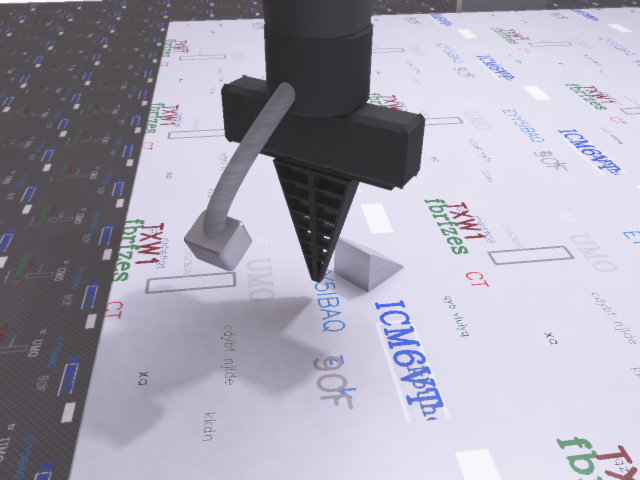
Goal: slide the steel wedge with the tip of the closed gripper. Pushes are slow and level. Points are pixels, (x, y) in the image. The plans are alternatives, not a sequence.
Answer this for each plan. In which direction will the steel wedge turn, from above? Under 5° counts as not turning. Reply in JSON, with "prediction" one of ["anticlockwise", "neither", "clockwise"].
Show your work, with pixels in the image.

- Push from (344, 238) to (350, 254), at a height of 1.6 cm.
Center of mass: (364, 261)
Looking along the push, its line passes 1.1 cm right of the center of mass.
Pushing on the right turns it counterclockwise.
Answer: {"prediction": "anticlockwise"}

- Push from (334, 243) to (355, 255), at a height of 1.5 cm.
Center of mass: (364, 261)
Looking along the push, its line passes 0.1 cm left of the center of mass.
That leaves almost no lever to turn it.
Answer: {"prediction": "neither"}
